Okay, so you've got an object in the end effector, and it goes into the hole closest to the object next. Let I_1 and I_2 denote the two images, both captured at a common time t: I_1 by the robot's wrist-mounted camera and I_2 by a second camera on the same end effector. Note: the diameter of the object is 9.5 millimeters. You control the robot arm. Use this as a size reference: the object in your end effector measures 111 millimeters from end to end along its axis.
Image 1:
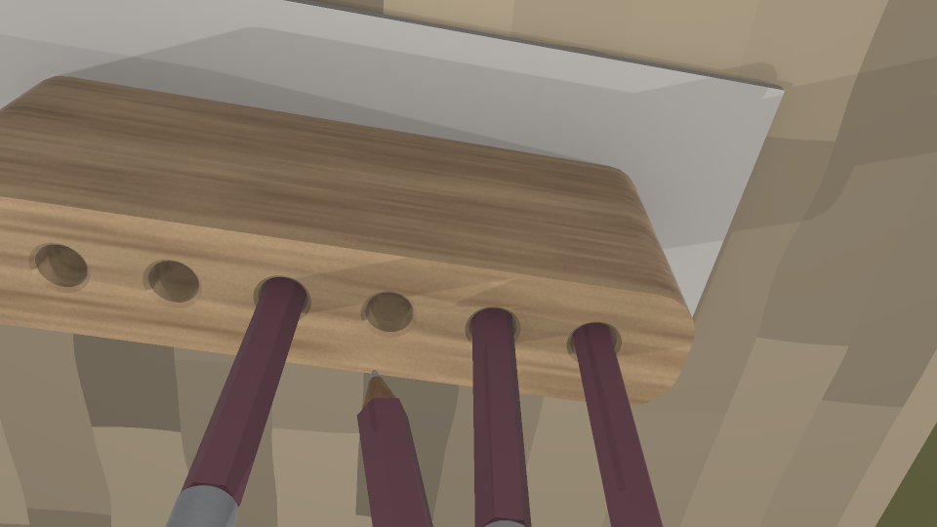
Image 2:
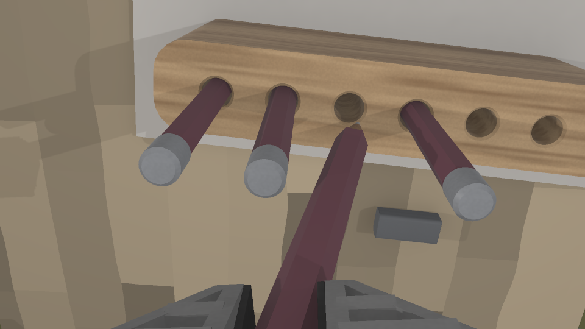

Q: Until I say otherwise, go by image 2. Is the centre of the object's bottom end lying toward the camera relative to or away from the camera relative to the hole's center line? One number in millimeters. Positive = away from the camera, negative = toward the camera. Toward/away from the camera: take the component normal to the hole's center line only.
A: -0.2
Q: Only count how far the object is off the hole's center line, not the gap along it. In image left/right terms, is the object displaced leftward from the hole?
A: No
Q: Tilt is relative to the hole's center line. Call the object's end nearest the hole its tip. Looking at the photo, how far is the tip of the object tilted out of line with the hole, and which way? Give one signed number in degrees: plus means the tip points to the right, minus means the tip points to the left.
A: 13°
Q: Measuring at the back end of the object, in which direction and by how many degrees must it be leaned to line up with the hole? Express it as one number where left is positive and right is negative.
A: -13°
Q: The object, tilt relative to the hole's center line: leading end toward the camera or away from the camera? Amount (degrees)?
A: toward, 1 degree
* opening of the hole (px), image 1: [389, 314]
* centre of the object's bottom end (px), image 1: [374, 371]
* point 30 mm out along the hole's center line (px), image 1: [375, 407]
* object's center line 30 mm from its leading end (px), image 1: [393, 475]
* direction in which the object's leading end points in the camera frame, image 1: [-0.22, -0.46, 0.86]
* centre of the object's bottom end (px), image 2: [357, 123]
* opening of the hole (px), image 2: [349, 108]
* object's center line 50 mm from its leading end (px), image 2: [329, 205]
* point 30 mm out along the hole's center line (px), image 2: [356, 136]
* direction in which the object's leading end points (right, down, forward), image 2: [0.24, -0.45, 0.86]
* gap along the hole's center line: 19.0 mm
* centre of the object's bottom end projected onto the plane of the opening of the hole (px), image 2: [353, 107]
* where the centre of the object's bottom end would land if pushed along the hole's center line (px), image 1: [382, 316]
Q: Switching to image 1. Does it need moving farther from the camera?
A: No.
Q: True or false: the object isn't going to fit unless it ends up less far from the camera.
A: True
